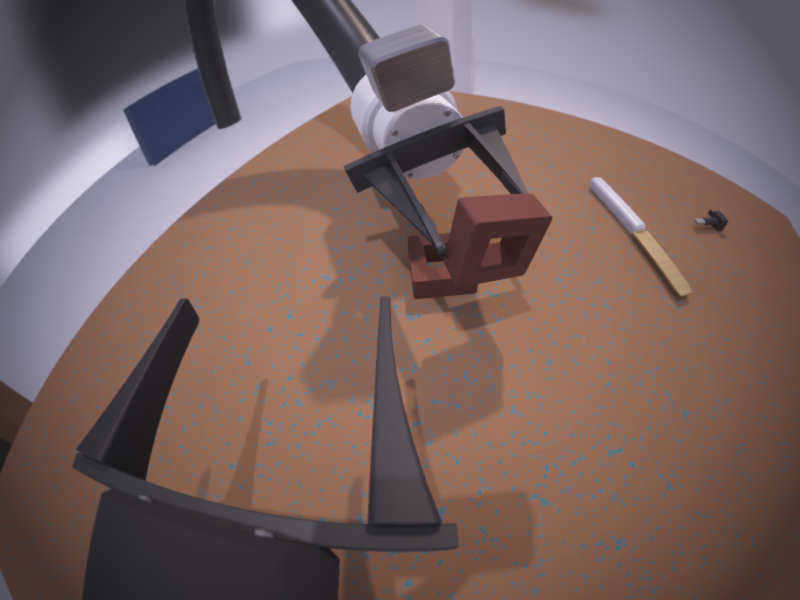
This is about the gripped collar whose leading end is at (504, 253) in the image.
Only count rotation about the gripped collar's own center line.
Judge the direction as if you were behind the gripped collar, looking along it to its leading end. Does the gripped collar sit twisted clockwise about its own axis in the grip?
no
